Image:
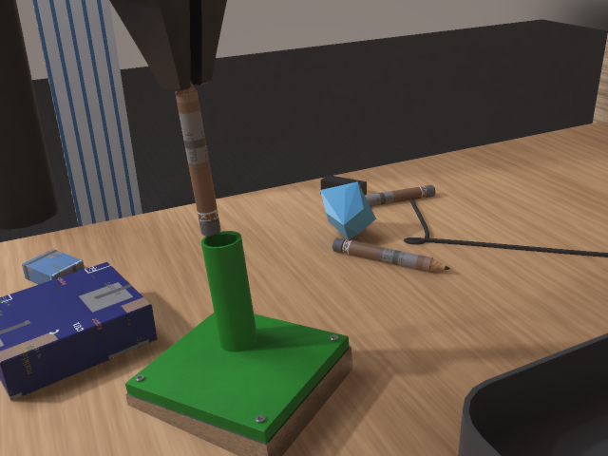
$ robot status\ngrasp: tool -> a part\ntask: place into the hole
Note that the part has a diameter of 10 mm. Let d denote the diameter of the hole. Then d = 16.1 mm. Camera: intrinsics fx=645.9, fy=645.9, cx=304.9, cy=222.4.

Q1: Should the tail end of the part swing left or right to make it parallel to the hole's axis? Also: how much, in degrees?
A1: 0.0 degrees
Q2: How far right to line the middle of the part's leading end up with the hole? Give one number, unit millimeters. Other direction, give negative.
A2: 4.3
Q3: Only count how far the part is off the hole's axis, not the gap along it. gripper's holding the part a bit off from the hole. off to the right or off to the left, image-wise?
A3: to the left
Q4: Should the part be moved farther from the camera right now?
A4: No
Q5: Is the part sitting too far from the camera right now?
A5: Yes
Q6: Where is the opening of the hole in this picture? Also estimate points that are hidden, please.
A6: [221, 239]
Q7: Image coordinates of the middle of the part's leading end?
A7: [211, 233]
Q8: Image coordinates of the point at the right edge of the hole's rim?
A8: [237, 236]
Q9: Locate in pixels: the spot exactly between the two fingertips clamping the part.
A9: [186, 86]
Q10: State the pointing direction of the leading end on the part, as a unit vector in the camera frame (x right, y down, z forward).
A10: [0.10, 0.91, 0.39]
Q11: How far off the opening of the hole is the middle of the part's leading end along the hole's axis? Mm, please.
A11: 2.0 mm
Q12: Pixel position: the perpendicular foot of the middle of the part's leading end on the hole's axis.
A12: [220, 235]
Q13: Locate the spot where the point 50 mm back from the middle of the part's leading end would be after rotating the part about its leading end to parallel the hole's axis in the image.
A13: [194, 137]
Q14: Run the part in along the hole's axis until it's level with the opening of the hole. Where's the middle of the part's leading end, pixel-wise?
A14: [212, 236]
